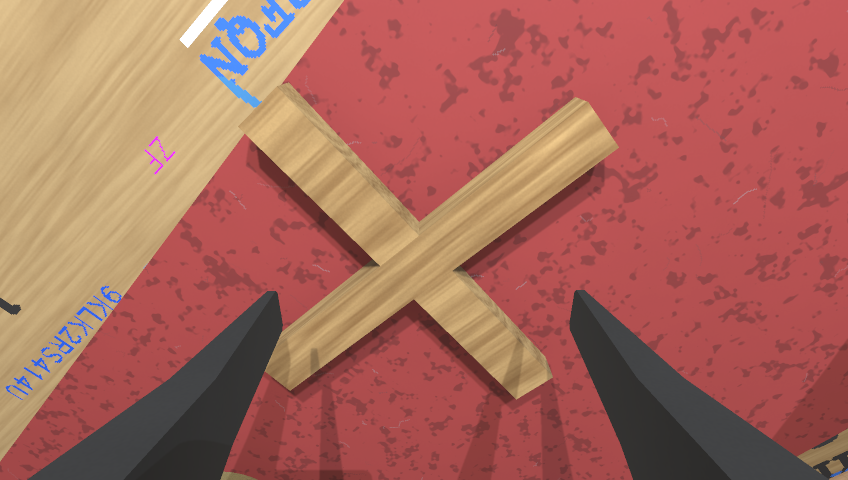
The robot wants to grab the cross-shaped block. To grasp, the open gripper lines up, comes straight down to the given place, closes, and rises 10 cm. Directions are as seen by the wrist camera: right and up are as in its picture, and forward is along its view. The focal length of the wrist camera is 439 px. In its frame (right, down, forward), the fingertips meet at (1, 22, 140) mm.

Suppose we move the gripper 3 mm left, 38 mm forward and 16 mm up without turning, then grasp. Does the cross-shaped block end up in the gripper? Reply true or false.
true
